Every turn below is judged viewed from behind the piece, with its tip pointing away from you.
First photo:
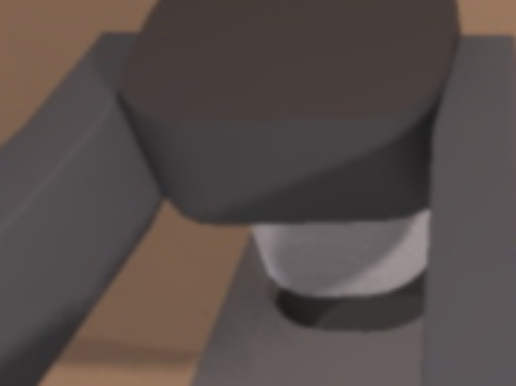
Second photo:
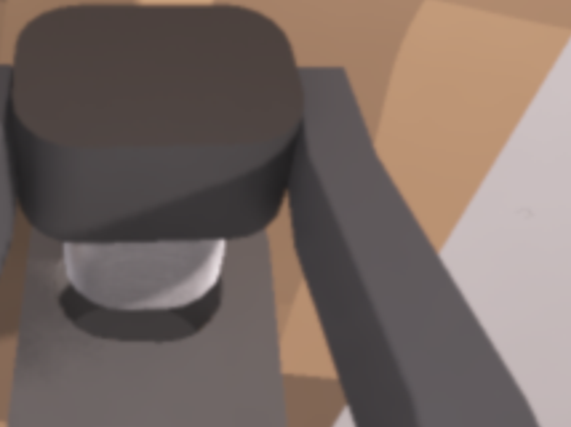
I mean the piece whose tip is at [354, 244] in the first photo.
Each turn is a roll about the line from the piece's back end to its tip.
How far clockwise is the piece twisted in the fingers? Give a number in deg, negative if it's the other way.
-5
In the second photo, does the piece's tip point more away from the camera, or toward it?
Away
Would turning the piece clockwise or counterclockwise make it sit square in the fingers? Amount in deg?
5° clockwise
